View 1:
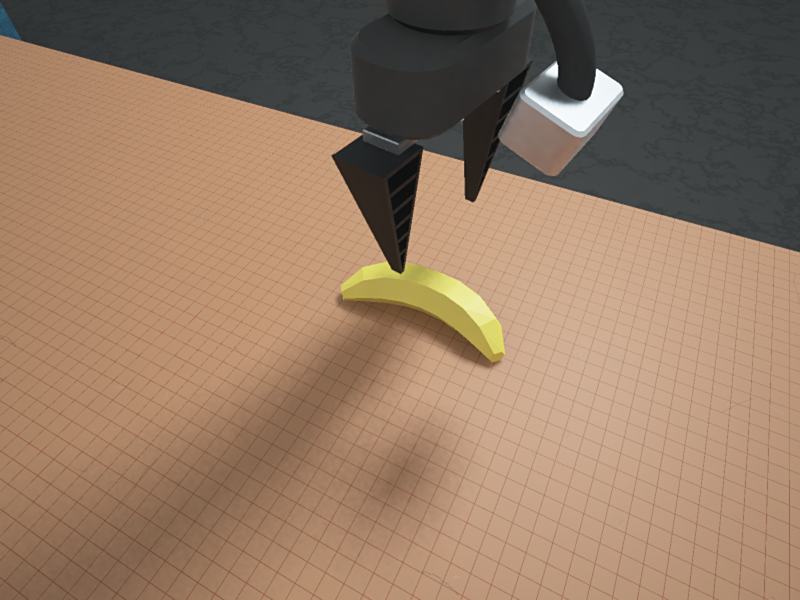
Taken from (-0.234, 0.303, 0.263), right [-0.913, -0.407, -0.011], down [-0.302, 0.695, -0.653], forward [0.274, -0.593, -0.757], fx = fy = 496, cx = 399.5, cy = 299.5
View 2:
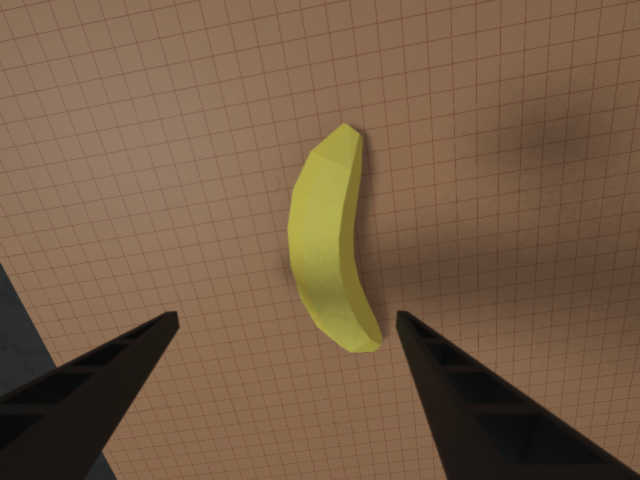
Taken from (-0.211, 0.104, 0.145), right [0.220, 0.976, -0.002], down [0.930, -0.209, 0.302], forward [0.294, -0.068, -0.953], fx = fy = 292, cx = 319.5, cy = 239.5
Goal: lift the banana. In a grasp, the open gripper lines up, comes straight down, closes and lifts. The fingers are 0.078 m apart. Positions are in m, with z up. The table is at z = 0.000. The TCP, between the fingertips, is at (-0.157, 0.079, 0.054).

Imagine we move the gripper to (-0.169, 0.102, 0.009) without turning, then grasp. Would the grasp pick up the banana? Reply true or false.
true

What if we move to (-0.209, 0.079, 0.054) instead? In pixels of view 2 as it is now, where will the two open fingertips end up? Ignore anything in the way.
(116, 172) and (371, 171)
